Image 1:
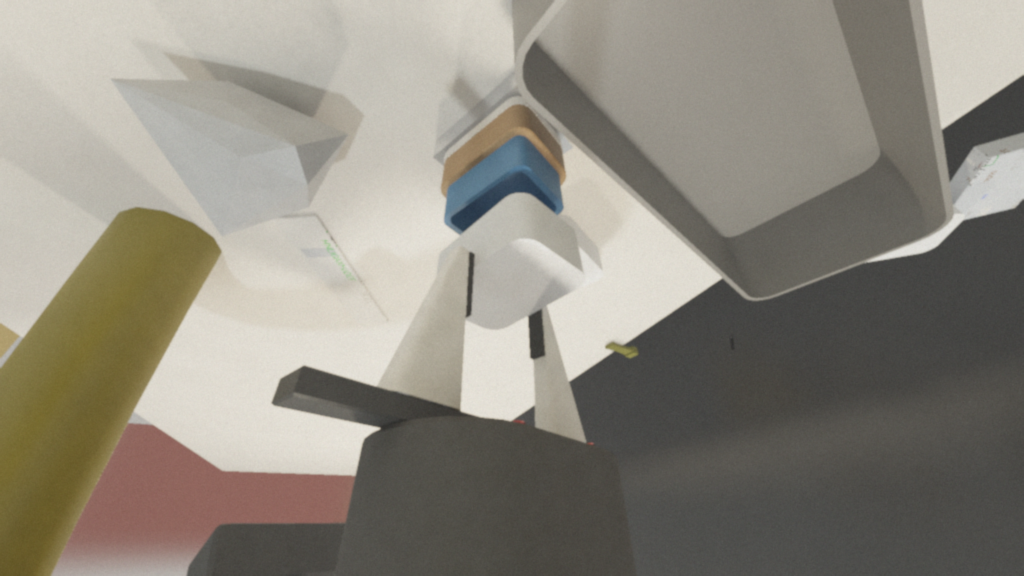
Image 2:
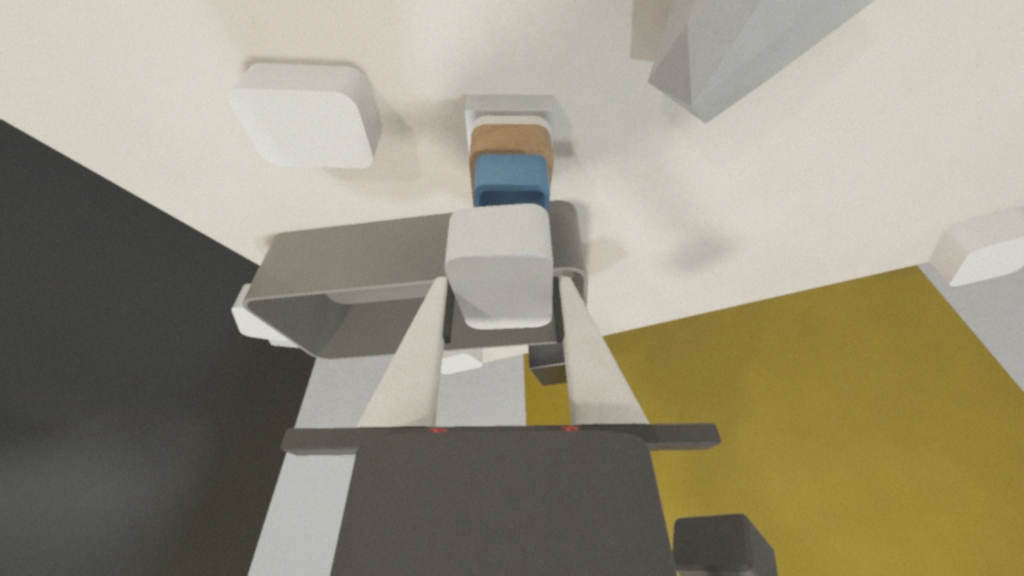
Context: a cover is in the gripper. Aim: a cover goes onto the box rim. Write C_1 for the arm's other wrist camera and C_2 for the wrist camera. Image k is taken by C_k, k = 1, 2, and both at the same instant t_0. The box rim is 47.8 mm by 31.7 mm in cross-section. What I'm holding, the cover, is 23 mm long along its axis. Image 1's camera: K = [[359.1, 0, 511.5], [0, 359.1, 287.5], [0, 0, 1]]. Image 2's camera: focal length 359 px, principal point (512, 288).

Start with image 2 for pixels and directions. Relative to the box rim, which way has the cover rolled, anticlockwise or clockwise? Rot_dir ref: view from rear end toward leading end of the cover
Anticlockwise

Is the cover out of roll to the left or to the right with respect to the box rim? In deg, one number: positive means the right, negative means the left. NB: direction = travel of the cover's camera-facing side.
-6

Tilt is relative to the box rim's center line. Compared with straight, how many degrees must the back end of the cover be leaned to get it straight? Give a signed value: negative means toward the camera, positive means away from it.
-2°

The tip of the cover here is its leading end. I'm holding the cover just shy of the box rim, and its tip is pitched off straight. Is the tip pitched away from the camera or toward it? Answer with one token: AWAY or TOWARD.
TOWARD

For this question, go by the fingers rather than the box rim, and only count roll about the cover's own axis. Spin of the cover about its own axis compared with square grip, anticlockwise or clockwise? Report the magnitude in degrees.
6 degrees anticlockwise

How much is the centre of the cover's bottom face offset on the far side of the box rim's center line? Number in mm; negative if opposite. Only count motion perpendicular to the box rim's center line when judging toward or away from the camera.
-1.6

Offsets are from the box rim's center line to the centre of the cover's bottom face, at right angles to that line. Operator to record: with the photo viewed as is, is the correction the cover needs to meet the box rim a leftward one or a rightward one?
Rightward

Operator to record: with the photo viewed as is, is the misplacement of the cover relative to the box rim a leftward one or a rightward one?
Leftward
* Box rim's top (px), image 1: (502, 214)
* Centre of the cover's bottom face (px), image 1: (505, 248)
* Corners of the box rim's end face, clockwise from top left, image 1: (438, 220), (523, 160), (568, 208), (487, 255)
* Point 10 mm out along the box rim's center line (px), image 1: (502, 231)
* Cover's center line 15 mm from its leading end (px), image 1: (506, 276)
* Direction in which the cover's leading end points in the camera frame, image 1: [-0.04, -0.81, 0.59]
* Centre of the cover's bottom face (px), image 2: (503, 251)
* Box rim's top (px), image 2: (511, 226)
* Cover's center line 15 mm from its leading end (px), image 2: (504, 280)
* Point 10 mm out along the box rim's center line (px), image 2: (511, 243)
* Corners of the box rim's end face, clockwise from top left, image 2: (472, 184), (551, 184), (541, 260), (479, 260)
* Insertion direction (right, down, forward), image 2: [-0.02, -0.82, 0.57]
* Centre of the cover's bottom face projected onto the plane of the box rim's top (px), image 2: (503, 224)
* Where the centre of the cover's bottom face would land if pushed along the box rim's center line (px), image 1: (505, 220)

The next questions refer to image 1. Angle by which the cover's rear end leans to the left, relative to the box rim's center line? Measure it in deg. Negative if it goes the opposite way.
-1

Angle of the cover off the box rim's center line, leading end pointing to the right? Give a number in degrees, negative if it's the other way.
-1

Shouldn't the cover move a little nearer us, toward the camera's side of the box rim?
Yes

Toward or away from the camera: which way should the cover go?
Toward the camera
